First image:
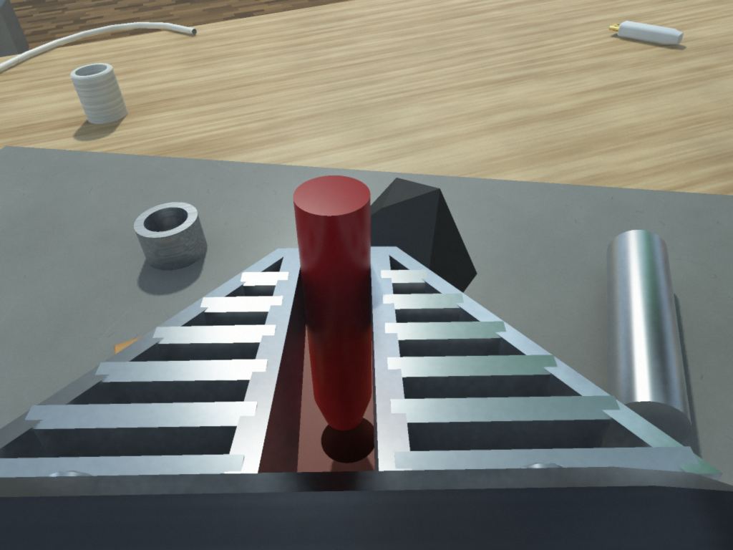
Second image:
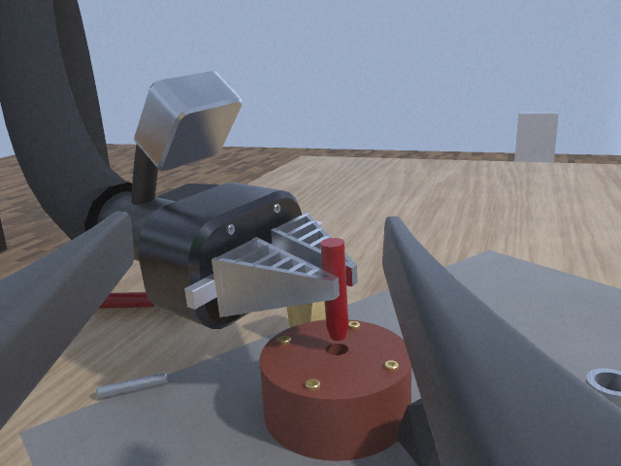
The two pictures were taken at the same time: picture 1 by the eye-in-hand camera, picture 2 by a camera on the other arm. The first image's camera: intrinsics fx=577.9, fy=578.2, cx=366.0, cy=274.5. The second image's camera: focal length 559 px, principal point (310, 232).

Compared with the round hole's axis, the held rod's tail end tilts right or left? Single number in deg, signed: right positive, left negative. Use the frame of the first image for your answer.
3
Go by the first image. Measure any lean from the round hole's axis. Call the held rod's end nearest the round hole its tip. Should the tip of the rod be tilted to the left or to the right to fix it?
The tip should be tilted to the right.
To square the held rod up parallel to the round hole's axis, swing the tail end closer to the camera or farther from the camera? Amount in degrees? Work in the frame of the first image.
0°
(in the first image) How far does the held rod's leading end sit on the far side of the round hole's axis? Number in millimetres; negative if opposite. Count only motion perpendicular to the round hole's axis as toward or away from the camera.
1
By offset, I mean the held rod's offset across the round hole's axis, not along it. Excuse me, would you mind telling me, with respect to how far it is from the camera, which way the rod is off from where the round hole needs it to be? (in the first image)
Too far from the camera
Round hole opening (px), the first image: (348, 438)
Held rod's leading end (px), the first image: (344, 414)
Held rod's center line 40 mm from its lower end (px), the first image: (334, 248)
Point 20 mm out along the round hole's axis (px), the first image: (339, 372)
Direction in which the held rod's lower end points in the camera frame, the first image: [0.01, 0.78, 0.63]
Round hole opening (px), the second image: (336, 349)
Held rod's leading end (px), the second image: (338, 336)
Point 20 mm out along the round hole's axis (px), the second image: (335, 312)
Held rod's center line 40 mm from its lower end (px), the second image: (333, 261)
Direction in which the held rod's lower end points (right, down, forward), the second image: [0.07, 0.93, 0.36]
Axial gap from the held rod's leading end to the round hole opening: 7 mm
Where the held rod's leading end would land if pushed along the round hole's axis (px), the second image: (338, 349)
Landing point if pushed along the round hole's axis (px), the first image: (347, 435)
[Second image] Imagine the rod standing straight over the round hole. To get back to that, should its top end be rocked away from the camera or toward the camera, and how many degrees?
Away from the camera, 3 degrees.
